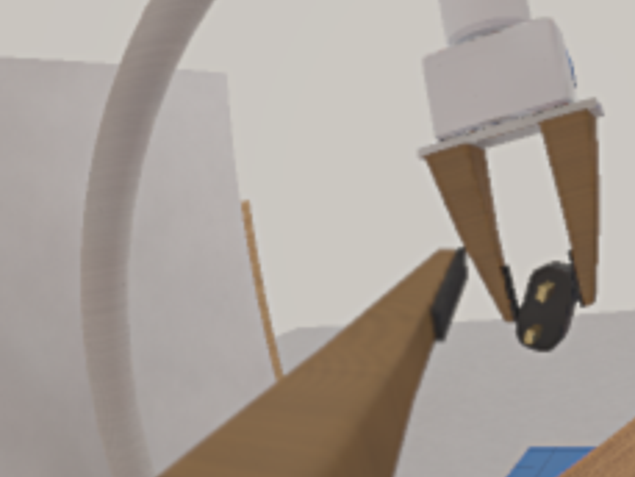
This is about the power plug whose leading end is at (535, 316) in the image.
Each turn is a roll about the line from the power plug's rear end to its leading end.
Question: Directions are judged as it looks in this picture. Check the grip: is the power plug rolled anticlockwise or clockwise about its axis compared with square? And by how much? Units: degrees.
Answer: clockwise, 30.8°
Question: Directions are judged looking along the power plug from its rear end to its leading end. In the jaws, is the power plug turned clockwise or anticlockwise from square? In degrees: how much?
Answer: anticlockwise, 30.8°
